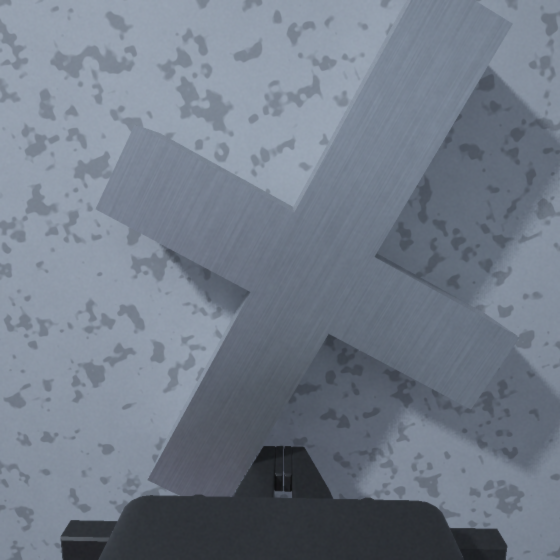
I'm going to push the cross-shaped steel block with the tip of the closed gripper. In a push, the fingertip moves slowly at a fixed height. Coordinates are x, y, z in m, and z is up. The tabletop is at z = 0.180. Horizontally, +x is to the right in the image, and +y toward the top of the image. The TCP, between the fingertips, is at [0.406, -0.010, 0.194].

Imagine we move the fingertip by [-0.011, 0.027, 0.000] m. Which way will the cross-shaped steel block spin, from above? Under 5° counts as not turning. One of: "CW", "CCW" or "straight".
CW

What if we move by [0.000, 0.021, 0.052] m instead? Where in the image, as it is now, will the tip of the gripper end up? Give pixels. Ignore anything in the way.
[281, 498]
